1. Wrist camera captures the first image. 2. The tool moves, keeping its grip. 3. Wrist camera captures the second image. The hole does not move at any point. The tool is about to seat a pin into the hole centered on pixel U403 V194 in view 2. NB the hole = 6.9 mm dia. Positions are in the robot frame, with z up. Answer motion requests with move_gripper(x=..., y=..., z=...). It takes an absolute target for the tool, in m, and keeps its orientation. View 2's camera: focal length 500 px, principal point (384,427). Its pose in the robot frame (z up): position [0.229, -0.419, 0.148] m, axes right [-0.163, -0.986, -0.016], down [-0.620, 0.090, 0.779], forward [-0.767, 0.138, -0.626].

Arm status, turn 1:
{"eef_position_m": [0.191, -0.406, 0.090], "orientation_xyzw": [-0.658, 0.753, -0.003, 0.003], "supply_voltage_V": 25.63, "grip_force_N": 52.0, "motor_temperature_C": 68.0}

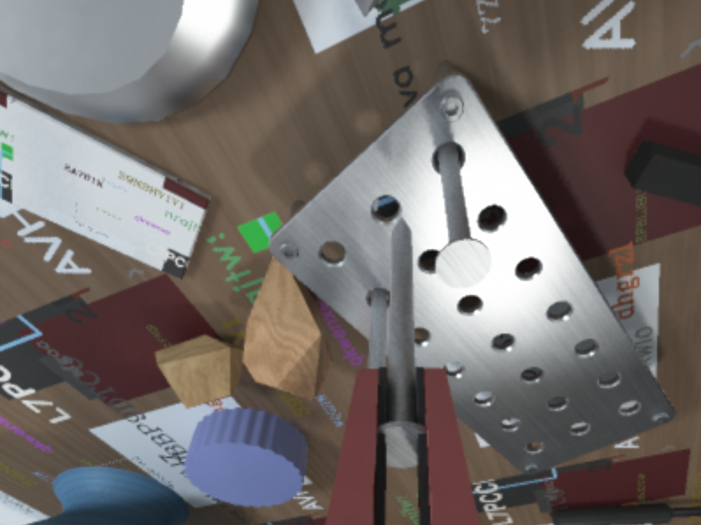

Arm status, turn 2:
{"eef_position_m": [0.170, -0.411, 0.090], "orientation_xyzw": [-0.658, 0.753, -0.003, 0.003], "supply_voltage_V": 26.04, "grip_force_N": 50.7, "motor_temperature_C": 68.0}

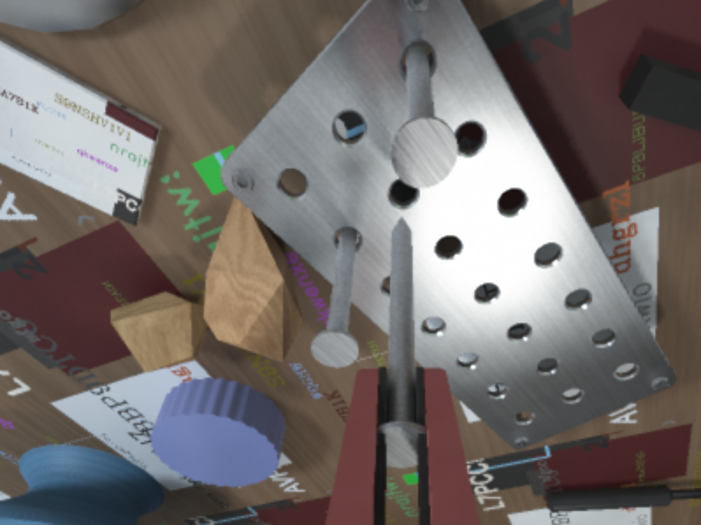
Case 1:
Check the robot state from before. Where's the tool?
[0.170, -0.411, 0.090]
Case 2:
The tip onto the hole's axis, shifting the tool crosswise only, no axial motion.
move_gripper(x=0.169, y=-0.411, z=0.090)
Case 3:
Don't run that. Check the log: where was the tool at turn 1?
[0.191, -0.406, 0.090]
